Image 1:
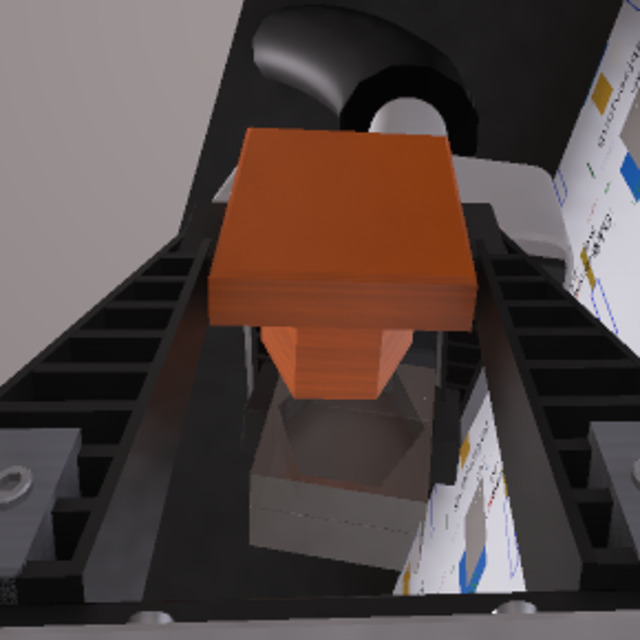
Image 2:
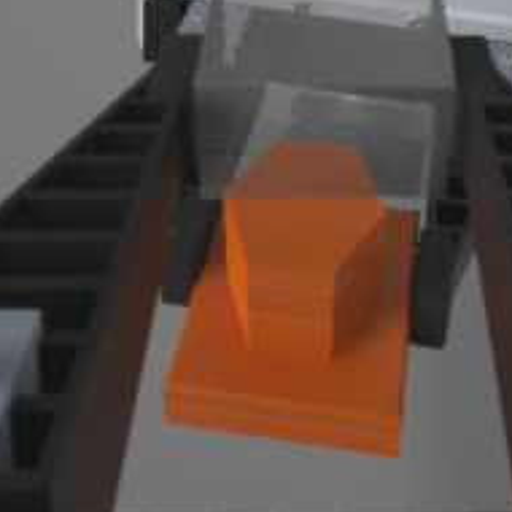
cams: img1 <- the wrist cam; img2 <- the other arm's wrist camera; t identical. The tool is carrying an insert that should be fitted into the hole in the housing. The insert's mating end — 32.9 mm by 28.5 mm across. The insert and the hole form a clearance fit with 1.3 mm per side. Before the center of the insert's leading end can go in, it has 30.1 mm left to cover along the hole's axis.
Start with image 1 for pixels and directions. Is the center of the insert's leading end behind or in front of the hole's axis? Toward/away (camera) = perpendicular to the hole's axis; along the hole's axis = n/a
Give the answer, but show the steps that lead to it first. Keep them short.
Leading end at (337, 341), hole at (350, 417)
Gap along the axis ≈ 30.1 mm
Pushed straight in, it lands at (330, 439)
Its miss has a component of 23.3 px toward the viewer
Scale that way ≈ 3.92 px/mm
Offset = 23.3 / 3.92 = 5.9 mm
=> In front

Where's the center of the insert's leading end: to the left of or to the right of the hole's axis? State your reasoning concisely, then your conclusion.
Leading end at (337, 341), hole at (350, 417)
Gap along the axis ≈ 30.1 mm
Pushed straight in, it lands at (330, 439)
Its miss has a component of 18.7 px to the left
Scale that way ≈ 4.22 px/mm
Offset = 18.7 / 4.22 = 4.4 mm
=> Left

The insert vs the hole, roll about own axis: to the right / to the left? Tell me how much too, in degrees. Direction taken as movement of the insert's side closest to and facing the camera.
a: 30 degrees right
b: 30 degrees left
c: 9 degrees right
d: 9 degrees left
c
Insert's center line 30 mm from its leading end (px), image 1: (344, 229)
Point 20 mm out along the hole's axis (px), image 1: (355, 354)
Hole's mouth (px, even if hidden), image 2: (325, 114)
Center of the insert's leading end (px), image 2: (304, 200)
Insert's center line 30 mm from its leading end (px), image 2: (303, 298)
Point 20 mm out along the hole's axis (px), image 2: (323, 192)
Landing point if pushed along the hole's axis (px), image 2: (305, 87)
